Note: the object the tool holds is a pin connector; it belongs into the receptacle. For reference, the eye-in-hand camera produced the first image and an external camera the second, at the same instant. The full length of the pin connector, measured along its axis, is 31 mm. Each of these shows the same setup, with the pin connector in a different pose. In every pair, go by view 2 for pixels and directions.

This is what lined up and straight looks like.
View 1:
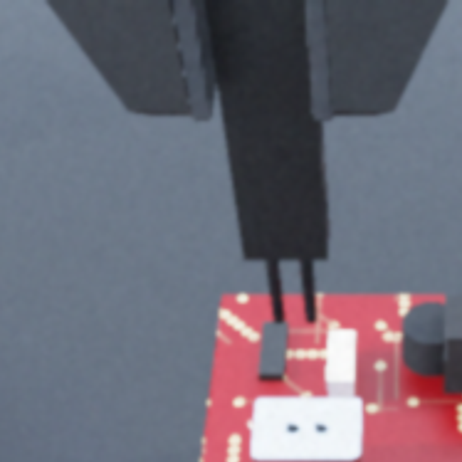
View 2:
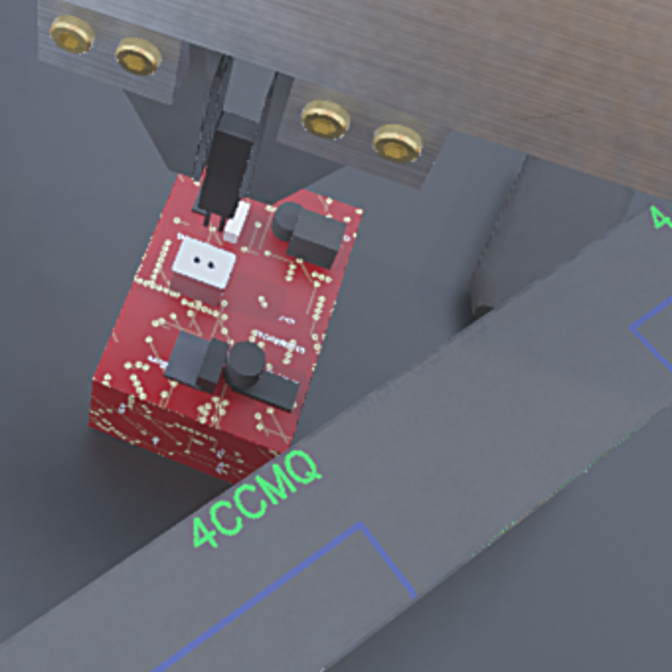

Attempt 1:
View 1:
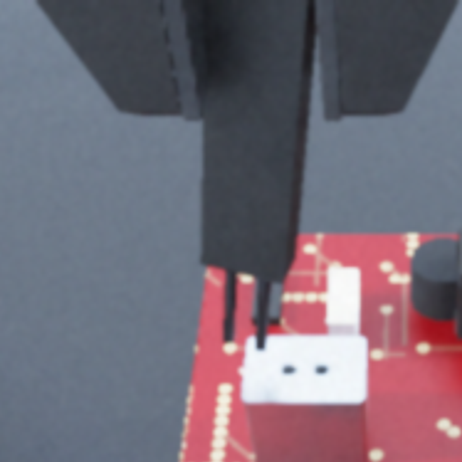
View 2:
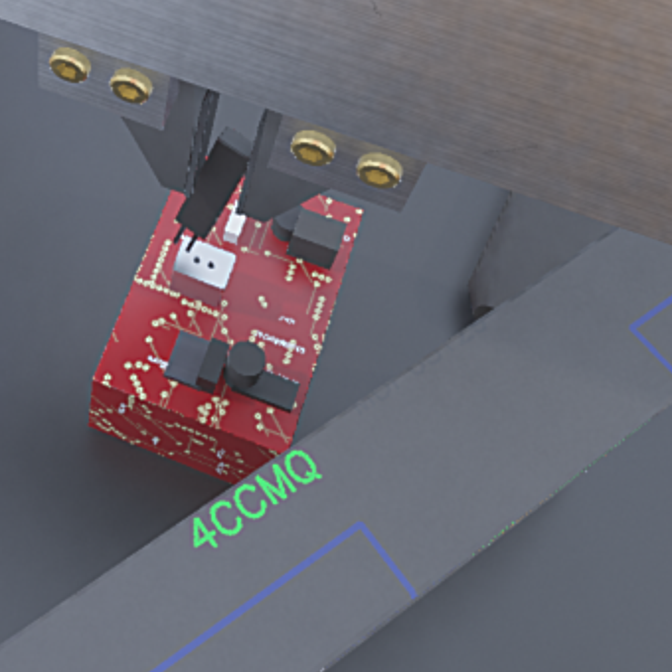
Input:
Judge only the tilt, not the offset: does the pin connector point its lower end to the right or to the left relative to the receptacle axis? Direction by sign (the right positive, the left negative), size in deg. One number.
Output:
-10
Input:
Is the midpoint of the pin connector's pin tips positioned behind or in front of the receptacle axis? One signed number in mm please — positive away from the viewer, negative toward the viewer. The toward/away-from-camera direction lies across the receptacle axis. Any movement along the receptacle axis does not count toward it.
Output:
0.7
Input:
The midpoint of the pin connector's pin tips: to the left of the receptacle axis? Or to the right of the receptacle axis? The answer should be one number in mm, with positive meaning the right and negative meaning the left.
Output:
-4.4
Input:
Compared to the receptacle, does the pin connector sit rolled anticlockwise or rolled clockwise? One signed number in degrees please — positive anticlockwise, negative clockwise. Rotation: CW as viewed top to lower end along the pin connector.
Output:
-12
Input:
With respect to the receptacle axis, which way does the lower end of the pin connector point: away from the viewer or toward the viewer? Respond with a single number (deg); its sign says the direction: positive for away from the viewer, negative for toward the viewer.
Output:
-7
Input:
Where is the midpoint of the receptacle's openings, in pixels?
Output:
[204, 262]

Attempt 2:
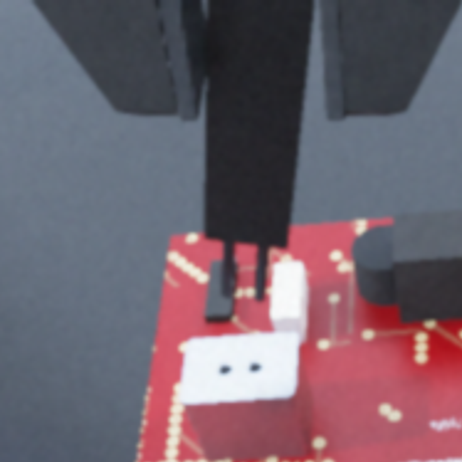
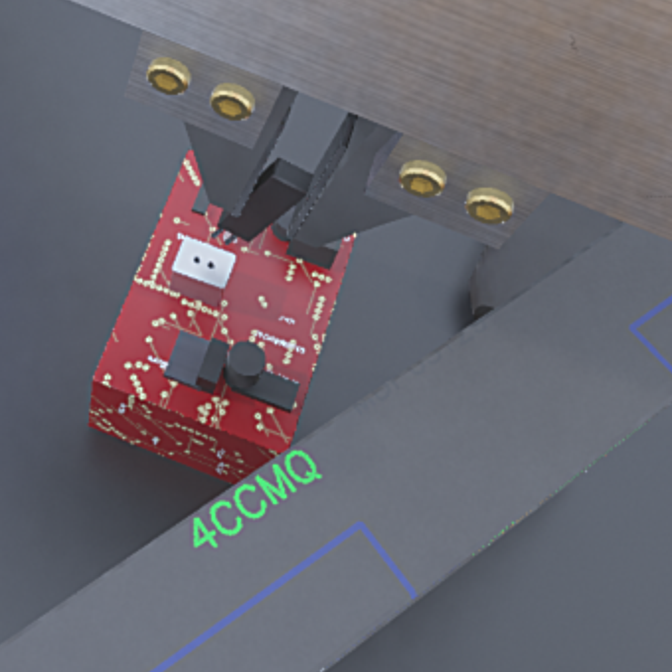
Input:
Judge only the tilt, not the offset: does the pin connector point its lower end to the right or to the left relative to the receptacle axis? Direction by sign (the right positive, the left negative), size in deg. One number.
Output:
-15
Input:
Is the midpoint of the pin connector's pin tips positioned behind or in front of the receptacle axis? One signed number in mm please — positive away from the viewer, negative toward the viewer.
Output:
2.1
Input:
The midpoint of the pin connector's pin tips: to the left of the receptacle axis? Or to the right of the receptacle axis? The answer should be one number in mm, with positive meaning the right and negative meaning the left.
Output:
1.6
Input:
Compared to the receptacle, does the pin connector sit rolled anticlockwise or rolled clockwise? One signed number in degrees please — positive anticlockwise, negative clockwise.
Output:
0
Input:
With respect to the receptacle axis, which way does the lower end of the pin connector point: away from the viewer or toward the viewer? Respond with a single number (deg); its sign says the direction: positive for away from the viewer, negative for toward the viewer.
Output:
5
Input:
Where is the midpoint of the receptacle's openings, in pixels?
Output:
[204, 262]
